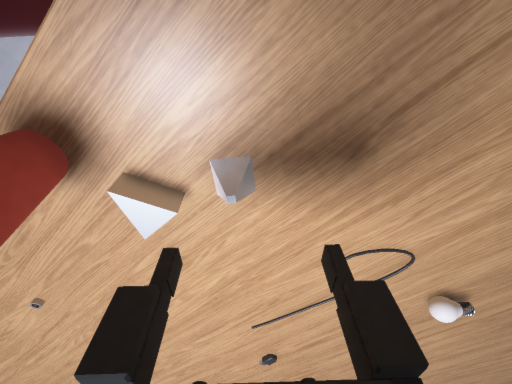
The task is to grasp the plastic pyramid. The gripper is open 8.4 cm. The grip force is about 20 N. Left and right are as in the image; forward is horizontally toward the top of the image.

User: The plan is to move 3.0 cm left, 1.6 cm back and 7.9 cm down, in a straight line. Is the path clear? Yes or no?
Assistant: No
